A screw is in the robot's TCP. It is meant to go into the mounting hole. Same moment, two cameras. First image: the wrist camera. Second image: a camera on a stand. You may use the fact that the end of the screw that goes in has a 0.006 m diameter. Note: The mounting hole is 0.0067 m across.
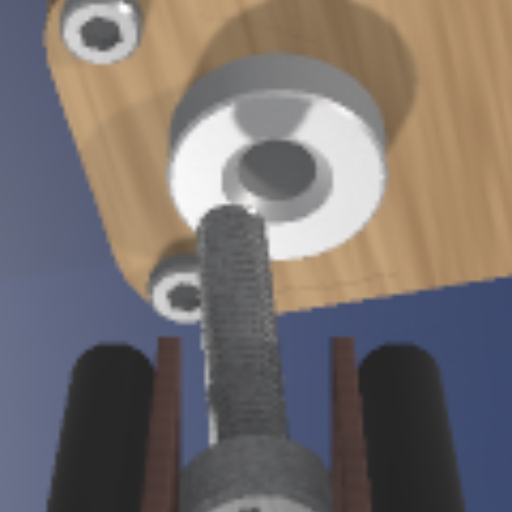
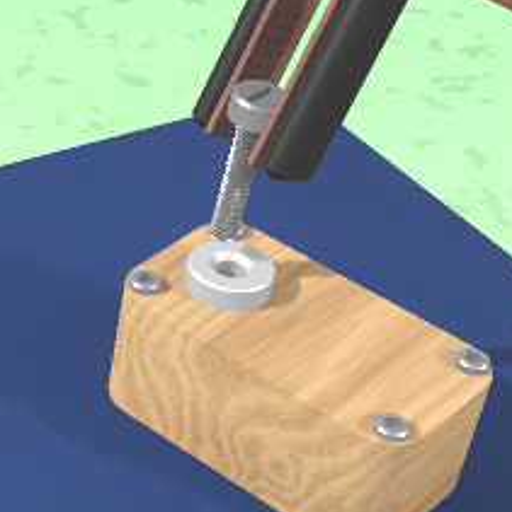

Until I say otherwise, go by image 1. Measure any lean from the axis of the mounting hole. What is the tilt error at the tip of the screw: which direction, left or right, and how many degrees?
Left, 3.6°
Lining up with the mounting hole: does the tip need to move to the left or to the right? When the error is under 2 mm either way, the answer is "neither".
Right
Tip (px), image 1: (231, 229)
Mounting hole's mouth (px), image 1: (277, 180)
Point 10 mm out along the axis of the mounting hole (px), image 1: (278, 259)
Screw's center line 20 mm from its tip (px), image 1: (245, 396)
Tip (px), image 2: (222, 234)
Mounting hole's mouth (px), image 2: (231, 264)
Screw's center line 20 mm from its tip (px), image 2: (243, 157)
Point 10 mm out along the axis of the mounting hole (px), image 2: (239, 226)
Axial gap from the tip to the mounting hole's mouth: 5.7 mm
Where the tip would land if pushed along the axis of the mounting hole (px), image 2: (217, 255)
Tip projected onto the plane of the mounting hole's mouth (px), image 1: (231, 185)
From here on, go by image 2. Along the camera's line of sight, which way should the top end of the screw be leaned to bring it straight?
Away from the camera
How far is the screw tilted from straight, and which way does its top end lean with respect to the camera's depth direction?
1.5 degrees, top end toward the camera
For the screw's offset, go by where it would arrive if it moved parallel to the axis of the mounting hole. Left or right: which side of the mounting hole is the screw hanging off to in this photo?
left
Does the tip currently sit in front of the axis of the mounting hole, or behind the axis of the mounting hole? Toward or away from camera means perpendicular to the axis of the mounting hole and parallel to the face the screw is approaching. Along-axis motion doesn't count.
Behind
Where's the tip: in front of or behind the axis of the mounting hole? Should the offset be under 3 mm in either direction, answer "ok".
ok
